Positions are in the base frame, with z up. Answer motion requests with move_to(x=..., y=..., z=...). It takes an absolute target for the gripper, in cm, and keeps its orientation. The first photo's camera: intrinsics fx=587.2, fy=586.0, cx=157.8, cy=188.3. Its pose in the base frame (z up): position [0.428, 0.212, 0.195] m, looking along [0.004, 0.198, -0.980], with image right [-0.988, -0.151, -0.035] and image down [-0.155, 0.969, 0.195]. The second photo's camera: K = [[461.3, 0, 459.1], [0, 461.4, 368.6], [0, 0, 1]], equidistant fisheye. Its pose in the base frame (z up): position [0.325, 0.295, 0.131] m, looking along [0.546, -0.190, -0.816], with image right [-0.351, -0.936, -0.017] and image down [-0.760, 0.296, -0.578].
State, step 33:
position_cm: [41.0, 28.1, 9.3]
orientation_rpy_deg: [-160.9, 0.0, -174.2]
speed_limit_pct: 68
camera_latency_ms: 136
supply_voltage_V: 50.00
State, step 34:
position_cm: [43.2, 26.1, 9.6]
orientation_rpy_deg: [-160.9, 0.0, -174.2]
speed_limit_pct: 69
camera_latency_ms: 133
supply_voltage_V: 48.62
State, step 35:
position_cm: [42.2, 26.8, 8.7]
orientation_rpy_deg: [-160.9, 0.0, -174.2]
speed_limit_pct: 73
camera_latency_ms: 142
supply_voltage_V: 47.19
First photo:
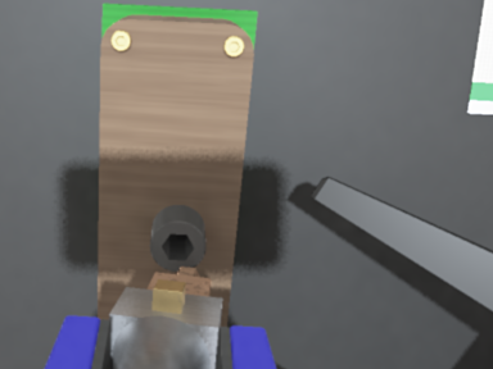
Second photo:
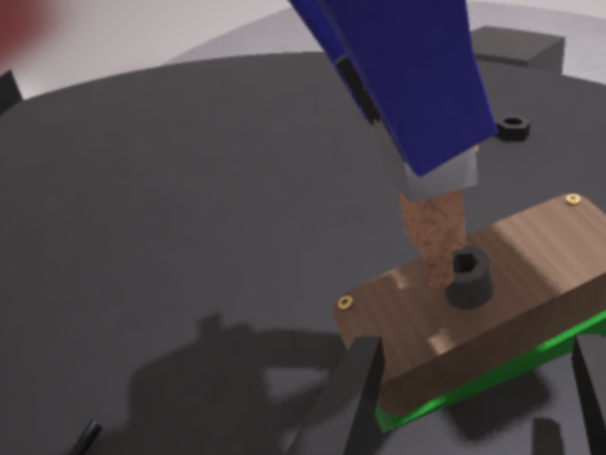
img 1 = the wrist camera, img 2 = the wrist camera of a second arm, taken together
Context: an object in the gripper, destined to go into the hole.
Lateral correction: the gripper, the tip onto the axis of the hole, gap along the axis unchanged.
move_to(x=42.6, y=26.0, z=8.8)
